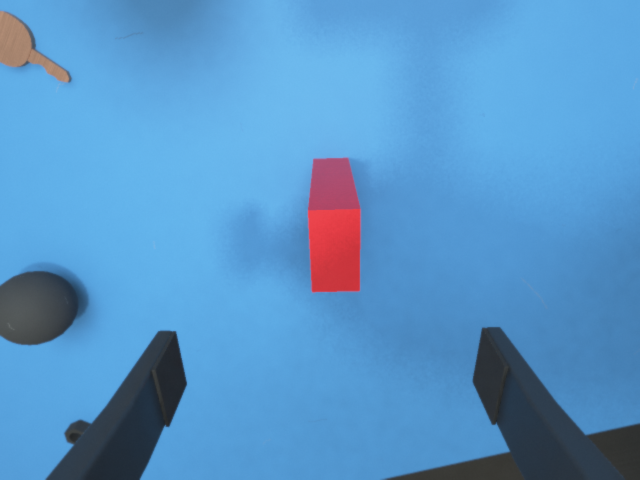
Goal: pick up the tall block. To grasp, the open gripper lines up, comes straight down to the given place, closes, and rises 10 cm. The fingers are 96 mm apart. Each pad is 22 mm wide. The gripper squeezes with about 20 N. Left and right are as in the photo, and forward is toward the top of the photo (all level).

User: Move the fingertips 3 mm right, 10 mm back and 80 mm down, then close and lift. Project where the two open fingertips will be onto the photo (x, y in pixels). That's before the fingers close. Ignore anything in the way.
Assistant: [240, 267] and [426, 264]

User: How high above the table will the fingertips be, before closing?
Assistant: 68 mm

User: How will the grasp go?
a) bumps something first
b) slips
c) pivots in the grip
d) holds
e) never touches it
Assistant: d

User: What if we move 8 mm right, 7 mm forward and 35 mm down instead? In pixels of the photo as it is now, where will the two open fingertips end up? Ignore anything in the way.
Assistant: [226, 286] and [468, 283]

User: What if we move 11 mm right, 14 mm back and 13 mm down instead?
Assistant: [228, 362] and [487, 360]
